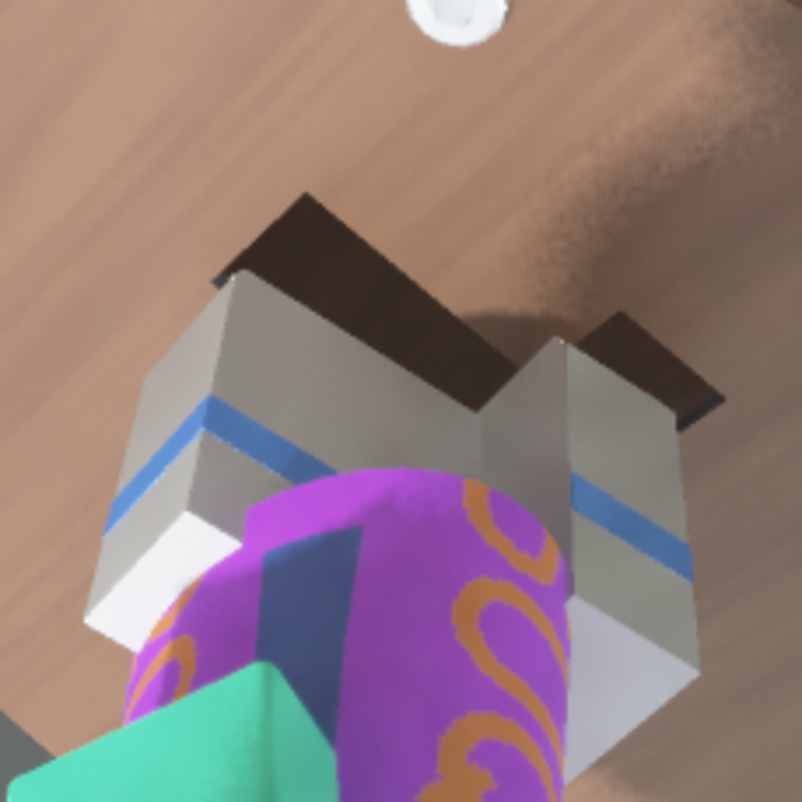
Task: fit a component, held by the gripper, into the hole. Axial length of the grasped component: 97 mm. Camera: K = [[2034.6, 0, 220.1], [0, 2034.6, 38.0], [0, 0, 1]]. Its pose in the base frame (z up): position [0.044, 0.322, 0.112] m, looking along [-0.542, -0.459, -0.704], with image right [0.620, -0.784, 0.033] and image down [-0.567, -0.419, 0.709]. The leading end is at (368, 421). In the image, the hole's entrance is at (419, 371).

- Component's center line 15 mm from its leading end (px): (353, 564)
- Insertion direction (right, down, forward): [0.32, -0.49, 0.81]
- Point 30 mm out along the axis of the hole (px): (306, 666)
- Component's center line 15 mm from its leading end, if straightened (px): (311, 562)
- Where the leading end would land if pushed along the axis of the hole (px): (382, 385)
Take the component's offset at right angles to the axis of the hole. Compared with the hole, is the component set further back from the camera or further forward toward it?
Further back
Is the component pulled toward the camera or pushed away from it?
pushed
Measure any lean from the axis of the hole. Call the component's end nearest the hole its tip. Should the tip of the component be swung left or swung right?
It should be swung right.
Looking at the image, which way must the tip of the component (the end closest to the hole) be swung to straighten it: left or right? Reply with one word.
right
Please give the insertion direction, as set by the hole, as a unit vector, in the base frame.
[0.03, -0.42, -0.91]
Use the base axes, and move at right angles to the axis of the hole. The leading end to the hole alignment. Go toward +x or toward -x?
+x
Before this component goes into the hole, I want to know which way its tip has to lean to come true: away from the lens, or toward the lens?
Toward the lens
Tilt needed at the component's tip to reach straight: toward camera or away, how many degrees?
Toward, 4°
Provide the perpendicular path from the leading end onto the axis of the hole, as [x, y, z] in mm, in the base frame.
[3.4, -0.7, 0.4]
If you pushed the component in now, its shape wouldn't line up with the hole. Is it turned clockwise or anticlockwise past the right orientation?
It's turned anticlockwise past it.
